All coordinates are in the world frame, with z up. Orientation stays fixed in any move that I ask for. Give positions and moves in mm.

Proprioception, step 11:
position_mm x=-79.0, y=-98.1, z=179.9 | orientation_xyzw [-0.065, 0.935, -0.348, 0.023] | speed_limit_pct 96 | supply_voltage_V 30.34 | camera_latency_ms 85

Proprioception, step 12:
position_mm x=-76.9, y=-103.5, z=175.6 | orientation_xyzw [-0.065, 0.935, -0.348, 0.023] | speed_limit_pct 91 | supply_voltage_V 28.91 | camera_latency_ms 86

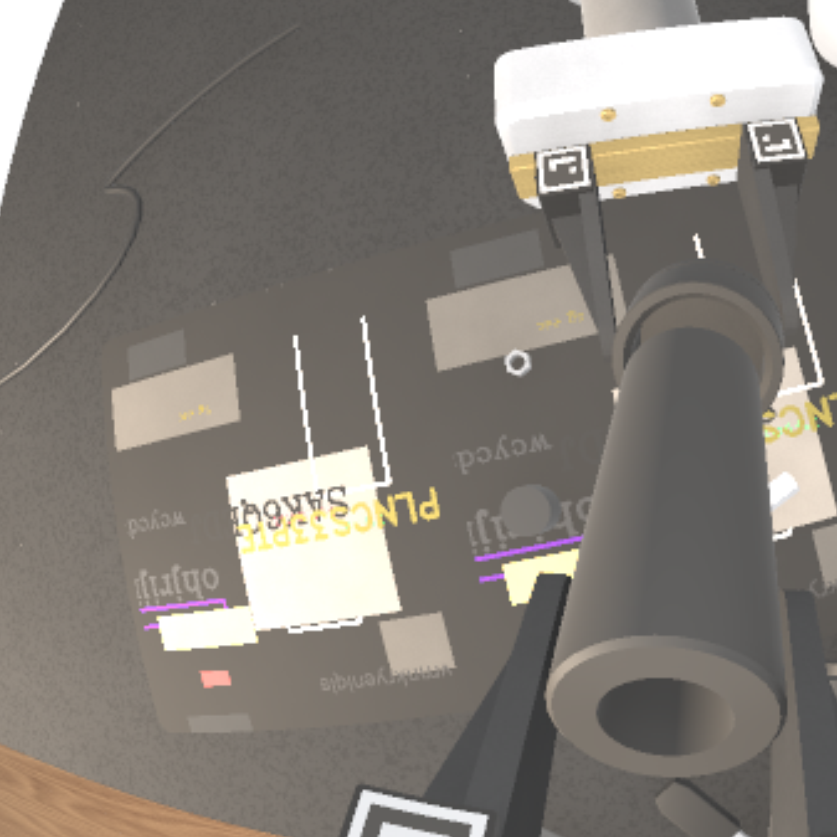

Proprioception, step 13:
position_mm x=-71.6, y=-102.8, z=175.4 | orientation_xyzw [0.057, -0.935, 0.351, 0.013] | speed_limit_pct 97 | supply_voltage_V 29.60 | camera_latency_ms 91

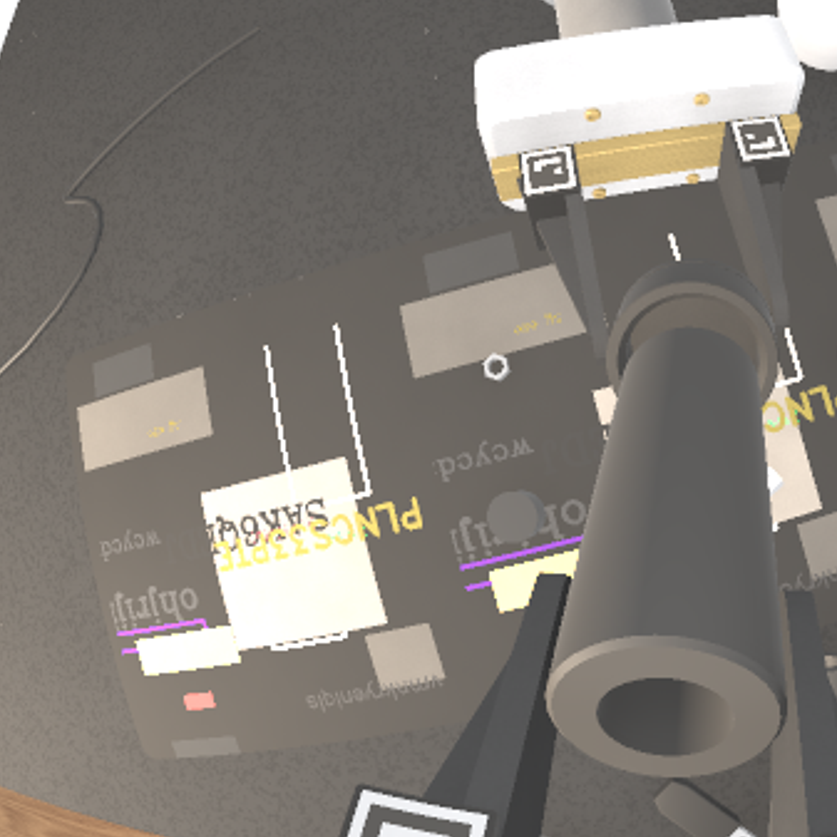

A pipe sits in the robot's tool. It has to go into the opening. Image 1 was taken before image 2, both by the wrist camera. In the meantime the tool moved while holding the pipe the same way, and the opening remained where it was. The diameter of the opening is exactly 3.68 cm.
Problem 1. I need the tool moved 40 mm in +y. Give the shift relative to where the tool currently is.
x=0.0, y=40.0, z=0.0
